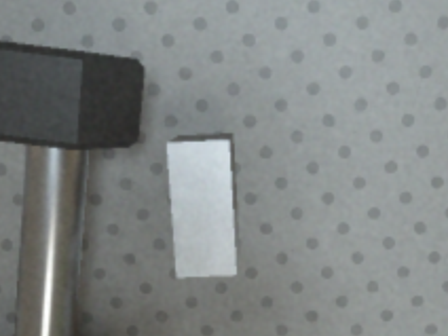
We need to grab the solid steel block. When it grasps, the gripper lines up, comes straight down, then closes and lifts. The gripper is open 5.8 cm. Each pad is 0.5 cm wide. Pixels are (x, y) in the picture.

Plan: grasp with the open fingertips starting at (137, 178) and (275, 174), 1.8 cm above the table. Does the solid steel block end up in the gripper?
Yes.
